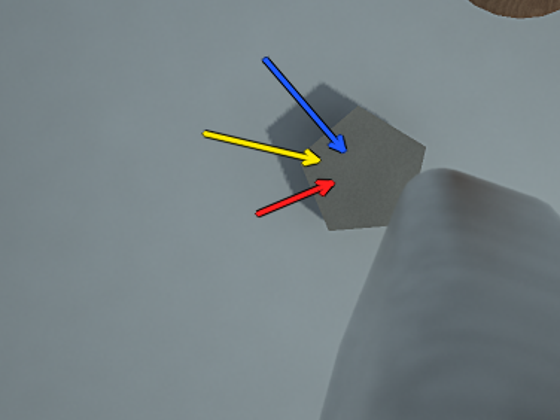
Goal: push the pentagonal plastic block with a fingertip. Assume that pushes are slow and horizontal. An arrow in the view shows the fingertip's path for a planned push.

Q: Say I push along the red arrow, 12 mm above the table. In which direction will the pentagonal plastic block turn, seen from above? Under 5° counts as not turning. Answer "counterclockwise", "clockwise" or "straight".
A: straight

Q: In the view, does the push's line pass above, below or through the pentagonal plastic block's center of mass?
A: Through it

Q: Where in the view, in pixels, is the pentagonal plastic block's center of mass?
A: (361, 171)

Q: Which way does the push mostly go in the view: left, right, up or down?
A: right
